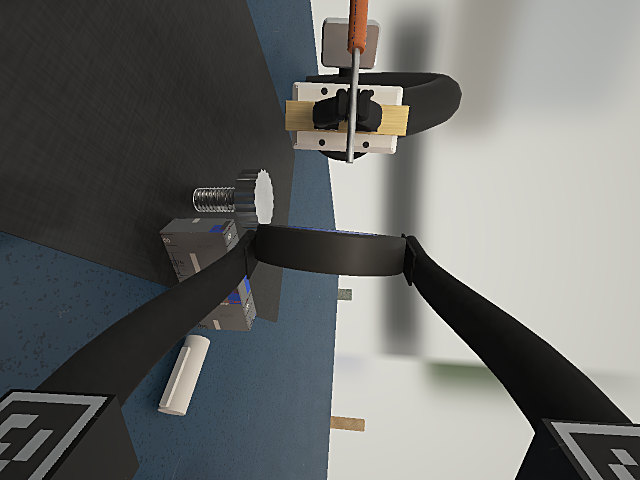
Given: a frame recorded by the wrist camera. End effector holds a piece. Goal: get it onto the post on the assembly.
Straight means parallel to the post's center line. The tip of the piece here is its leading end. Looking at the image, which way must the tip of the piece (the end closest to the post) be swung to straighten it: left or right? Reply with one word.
left

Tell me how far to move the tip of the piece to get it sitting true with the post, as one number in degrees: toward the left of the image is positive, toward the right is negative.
2°

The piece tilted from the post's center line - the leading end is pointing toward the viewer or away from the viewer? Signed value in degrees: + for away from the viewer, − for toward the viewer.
-3

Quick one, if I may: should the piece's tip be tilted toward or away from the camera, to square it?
Away

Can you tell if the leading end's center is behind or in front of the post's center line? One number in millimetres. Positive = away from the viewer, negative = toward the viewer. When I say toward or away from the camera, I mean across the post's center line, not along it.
-8.7

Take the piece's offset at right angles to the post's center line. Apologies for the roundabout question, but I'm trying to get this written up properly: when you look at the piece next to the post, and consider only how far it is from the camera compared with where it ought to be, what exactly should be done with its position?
Move it farther from the camera

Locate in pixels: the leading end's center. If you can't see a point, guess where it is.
[331, 230]

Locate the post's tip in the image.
[349, 162]

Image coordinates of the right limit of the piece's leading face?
[404, 237]

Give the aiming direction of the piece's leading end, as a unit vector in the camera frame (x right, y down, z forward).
[0.10, -0.99, -0.06]

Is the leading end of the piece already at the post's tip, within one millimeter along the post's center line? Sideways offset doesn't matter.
No

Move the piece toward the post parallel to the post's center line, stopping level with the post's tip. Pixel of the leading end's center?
[335, 156]
